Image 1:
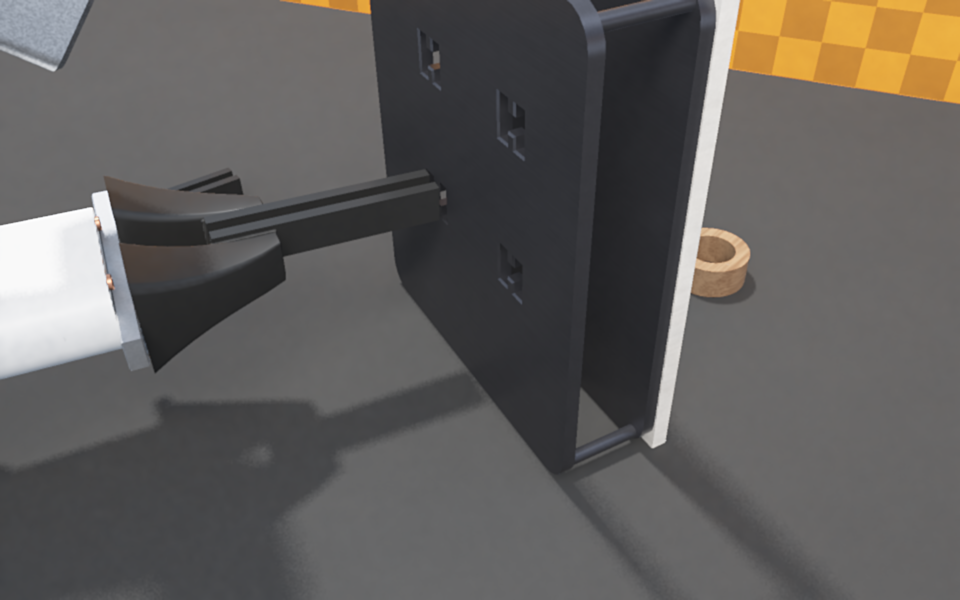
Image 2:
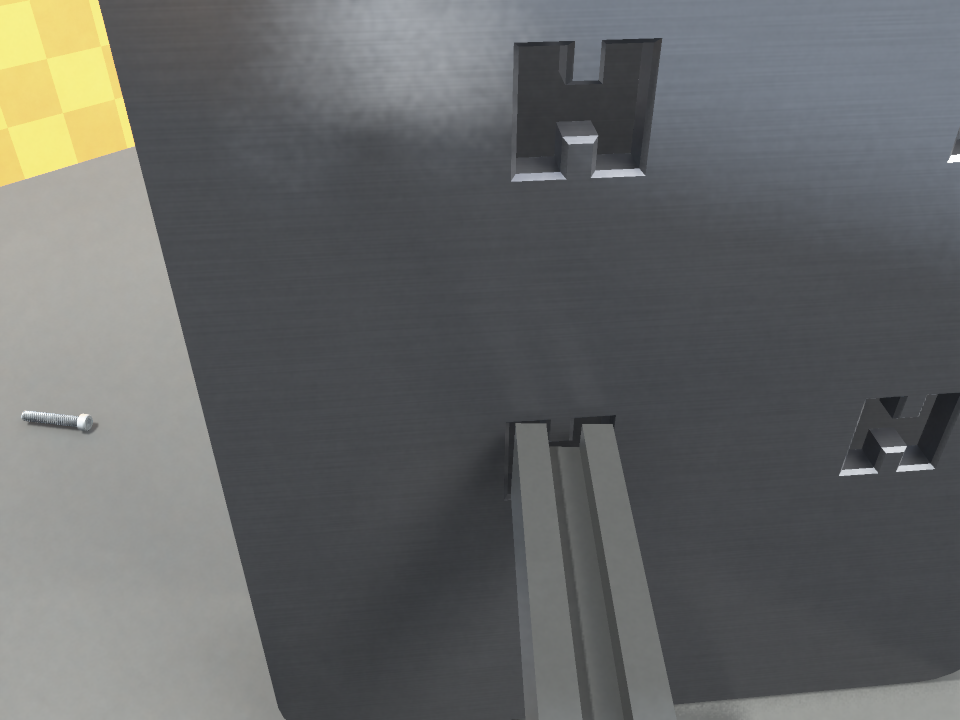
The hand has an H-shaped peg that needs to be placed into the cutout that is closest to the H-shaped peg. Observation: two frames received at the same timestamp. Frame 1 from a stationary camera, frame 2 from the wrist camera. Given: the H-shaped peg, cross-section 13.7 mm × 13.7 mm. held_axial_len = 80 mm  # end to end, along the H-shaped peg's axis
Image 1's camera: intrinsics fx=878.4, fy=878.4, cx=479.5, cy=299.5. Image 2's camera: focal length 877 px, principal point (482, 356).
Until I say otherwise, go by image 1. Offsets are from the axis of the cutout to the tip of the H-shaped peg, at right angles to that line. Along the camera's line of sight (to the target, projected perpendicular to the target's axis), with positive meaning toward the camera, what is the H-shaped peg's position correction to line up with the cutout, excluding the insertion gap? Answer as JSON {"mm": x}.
{"mm": -0.8}

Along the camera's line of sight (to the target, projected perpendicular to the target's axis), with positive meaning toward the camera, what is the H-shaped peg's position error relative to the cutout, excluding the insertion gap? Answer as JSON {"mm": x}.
{"mm": 0.8}

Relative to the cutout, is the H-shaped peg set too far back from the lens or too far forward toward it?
Too far forward toward the lens, 0.8 mm.

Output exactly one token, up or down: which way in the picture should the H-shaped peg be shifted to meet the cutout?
down

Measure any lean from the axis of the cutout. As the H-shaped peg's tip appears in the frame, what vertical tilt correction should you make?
Tip tilted up

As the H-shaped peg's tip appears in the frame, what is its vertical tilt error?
Tip tilted down

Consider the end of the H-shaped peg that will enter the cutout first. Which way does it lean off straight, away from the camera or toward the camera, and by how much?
Toward the camera, 2.9°

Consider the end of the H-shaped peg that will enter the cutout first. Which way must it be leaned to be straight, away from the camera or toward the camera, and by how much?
Away from the camera, 2.9°

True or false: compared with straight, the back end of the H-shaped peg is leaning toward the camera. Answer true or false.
false
